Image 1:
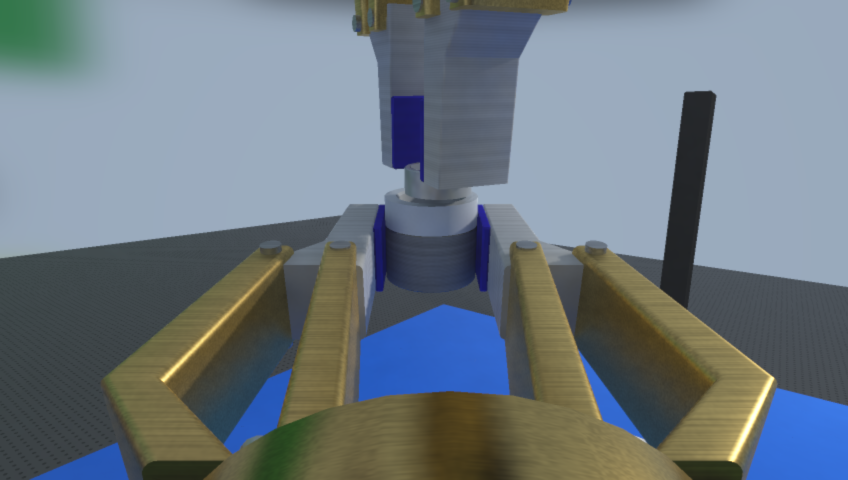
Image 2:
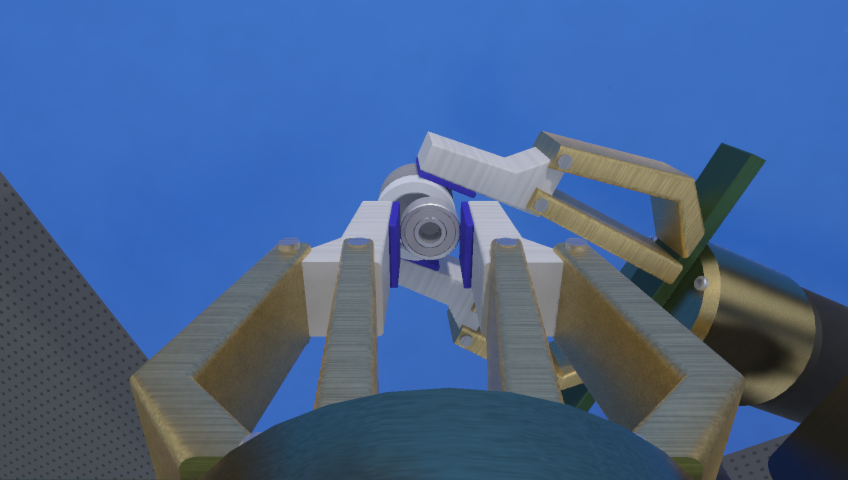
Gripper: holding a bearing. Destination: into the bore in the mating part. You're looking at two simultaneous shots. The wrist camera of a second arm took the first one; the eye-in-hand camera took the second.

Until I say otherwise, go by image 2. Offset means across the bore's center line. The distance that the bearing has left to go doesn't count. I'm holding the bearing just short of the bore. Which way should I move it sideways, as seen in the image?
Left.
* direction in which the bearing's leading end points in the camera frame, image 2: [0.00, -0.38, 0.92]
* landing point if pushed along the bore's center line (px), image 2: (429, 222)
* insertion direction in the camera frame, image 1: [0.00, 0.95, 0.31]
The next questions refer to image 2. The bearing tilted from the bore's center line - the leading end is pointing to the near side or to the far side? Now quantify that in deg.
0 degrees
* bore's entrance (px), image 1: (431, 195)
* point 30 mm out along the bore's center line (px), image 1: (431, 82)
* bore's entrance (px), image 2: (415, 222)
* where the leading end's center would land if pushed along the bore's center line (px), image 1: (438, 198)
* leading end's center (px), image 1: (438, 192)
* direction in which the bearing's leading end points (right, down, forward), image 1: [0.00, 0.95, 0.31]
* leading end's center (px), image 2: (429, 224)
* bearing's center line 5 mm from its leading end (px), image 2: (430, 230)
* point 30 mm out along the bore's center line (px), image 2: (413, 263)
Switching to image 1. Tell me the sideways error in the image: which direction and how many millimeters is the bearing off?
Right, 2 mm
